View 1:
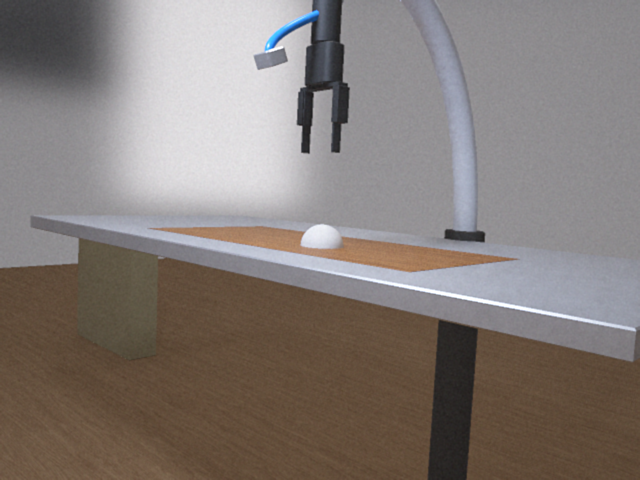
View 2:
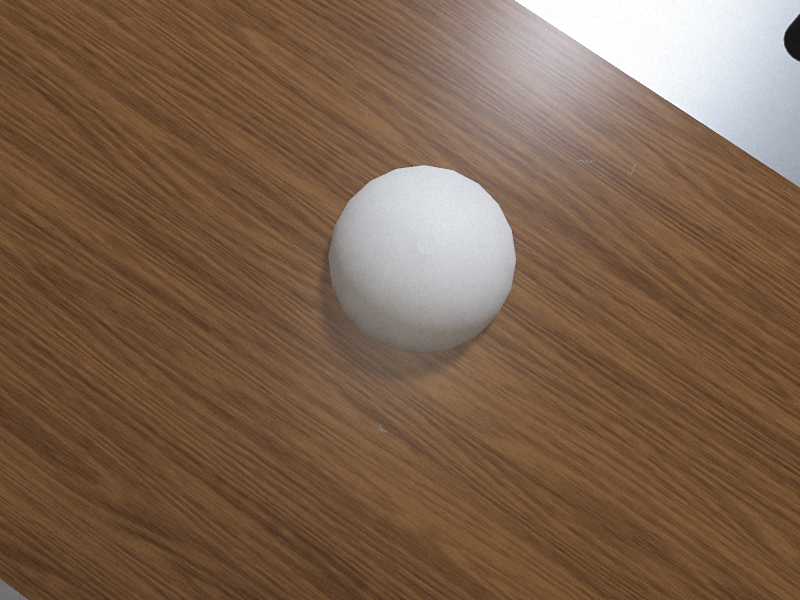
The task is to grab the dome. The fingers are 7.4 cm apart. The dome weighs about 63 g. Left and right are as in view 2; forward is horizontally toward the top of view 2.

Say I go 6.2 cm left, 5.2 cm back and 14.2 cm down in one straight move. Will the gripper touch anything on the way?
No
